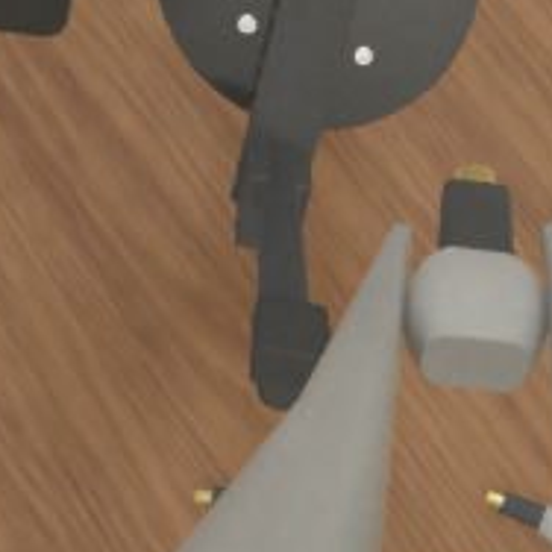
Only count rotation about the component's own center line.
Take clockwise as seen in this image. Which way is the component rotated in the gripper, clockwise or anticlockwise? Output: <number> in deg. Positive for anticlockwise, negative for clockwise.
-8
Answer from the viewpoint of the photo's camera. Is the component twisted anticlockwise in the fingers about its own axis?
no
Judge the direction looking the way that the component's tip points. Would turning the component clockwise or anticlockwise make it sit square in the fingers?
anticlockwise
